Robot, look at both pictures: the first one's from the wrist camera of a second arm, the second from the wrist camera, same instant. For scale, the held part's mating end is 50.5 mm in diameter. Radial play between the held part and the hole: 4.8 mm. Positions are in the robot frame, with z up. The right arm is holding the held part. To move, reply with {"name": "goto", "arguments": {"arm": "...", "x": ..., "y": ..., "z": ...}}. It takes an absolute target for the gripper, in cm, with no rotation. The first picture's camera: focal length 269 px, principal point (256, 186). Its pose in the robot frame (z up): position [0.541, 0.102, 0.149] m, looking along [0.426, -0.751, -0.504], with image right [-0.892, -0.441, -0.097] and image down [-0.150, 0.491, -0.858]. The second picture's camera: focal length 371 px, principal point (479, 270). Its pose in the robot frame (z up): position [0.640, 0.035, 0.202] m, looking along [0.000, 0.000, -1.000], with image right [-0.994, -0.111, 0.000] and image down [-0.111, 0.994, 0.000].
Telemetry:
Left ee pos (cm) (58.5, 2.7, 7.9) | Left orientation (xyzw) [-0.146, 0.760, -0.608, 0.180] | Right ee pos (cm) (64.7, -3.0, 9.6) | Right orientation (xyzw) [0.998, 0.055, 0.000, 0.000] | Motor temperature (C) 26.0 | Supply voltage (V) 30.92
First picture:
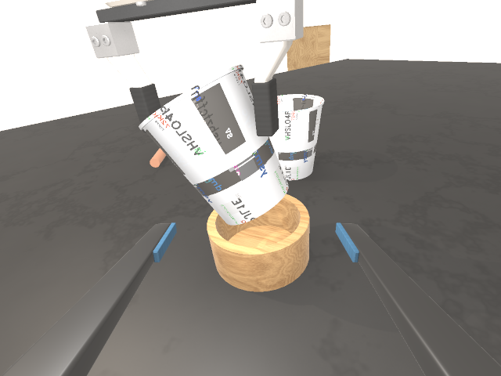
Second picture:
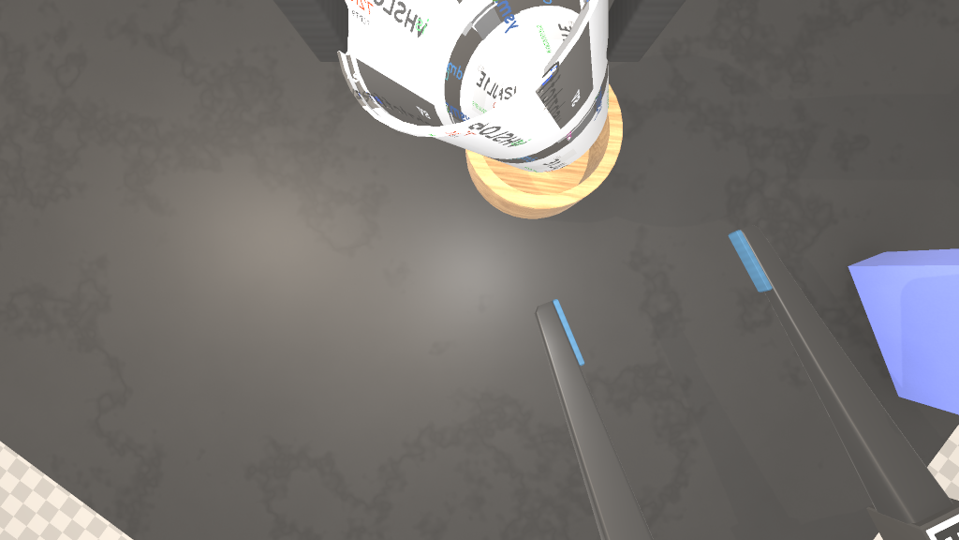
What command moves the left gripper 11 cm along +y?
{"name": "goto", "arguments": {"arm": "left", "x": 58.5, "y": 13.7, "z": 7.9}}
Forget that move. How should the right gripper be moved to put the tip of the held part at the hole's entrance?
{"name": "goto", "arguments": {"arm": "right", "x": 64.6, "y": -2.8, "z": 8.5}}
